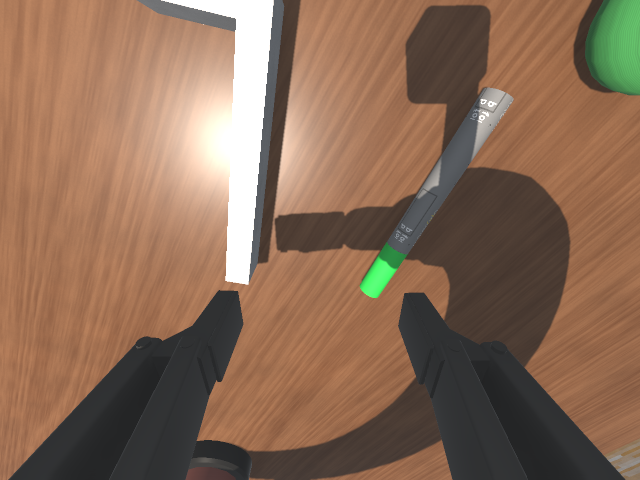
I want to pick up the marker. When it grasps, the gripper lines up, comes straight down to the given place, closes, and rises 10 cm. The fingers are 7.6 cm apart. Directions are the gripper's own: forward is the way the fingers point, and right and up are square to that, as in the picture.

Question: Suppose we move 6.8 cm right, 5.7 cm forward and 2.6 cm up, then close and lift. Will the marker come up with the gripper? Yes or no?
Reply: No

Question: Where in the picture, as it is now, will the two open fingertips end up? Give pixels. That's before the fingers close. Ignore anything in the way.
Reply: (368, 216) and (489, 217)

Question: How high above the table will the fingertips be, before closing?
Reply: 1.3 cm
